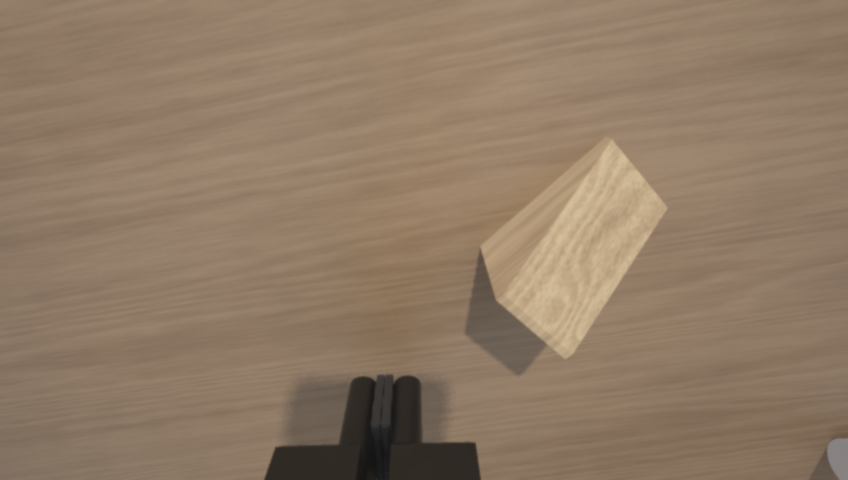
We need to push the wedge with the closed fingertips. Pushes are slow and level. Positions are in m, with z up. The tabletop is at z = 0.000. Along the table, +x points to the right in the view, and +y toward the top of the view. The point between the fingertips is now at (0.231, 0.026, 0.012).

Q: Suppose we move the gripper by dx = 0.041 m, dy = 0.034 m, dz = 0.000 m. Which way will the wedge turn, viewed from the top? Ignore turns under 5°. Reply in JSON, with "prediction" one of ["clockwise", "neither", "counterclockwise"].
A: {"prediction": "counterclockwise"}

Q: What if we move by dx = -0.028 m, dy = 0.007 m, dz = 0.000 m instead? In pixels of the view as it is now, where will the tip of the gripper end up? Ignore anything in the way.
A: (280, 386)

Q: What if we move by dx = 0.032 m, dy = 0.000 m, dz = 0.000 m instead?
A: (505, 402)

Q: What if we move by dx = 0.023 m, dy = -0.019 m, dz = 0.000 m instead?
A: (470, 448)
